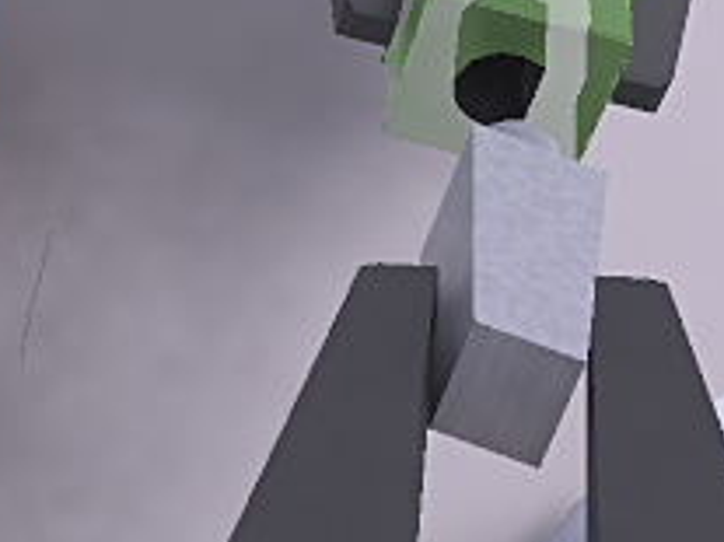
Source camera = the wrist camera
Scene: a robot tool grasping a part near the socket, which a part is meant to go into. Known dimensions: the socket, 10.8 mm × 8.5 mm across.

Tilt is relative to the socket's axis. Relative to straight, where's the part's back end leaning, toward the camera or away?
It's leaning toward the camera.
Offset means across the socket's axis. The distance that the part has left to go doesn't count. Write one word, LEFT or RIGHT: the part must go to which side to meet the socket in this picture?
LEFT
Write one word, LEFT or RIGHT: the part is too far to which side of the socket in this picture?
RIGHT
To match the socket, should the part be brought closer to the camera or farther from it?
Closer
